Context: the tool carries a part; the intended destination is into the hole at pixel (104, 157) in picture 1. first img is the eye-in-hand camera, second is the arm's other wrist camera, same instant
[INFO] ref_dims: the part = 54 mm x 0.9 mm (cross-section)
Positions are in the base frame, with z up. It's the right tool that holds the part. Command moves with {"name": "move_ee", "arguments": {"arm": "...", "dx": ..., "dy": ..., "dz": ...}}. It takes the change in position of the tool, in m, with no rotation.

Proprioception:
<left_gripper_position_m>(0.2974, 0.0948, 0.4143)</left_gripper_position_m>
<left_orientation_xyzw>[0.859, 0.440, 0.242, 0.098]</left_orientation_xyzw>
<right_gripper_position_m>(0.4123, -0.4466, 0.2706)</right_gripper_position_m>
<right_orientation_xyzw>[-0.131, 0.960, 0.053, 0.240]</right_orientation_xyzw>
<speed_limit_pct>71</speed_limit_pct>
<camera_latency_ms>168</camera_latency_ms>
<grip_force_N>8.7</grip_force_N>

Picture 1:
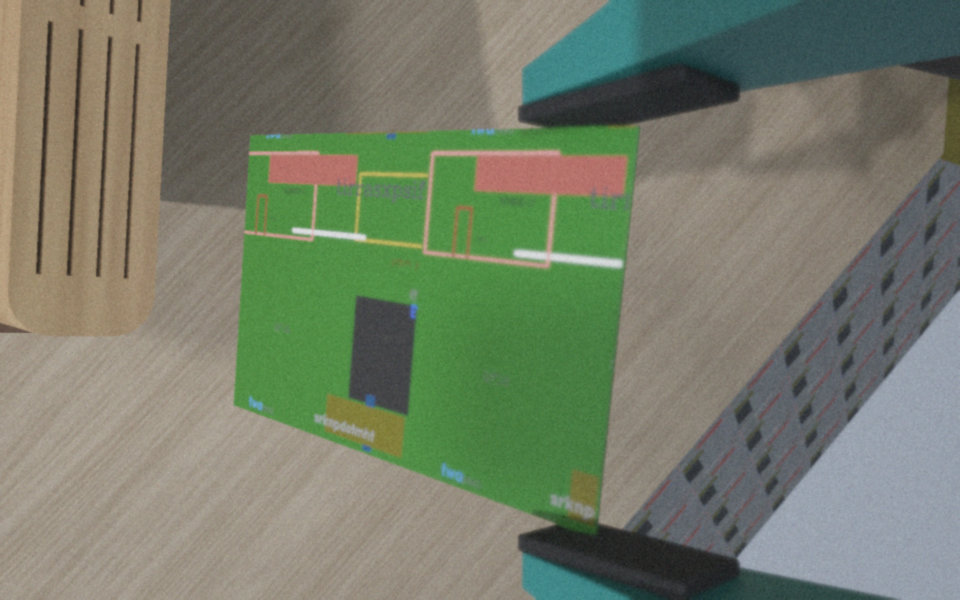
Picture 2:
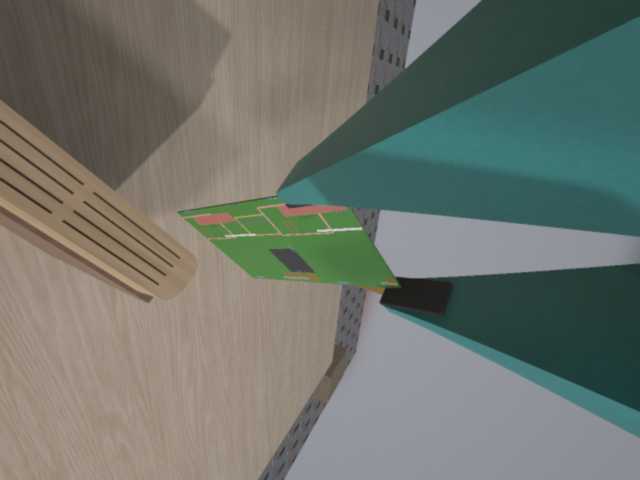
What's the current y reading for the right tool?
-0.4466
